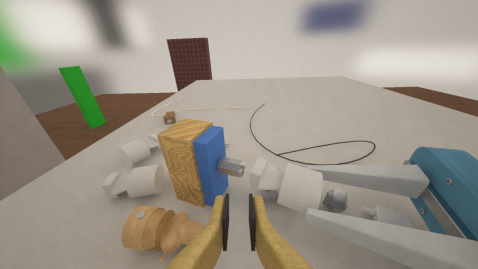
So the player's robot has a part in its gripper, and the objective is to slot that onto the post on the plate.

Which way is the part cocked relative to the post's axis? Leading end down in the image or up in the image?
up

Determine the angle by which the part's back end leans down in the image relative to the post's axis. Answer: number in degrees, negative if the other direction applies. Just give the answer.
6

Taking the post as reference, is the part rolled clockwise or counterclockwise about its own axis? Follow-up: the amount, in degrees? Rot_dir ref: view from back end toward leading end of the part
counterclockwise, 5°

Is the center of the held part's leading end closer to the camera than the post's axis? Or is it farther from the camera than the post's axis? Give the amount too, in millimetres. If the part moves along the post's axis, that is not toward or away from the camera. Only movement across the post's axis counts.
Unclear from this view: probably between 5 mm closer and 12 mm farther. A closer look or another angle would help.

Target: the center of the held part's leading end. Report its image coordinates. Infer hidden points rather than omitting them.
(253, 172)

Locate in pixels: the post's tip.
(243, 169)

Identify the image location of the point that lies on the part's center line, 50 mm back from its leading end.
(304, 189)

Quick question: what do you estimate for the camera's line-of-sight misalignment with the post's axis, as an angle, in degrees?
75°

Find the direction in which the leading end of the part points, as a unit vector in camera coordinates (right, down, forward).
[-0.91, -0.24, 0.35]

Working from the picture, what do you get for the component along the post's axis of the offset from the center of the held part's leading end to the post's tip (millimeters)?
11 mm

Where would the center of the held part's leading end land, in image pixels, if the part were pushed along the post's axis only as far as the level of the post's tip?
(243, 169)

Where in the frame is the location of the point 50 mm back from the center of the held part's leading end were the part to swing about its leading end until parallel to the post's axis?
(305, 183)
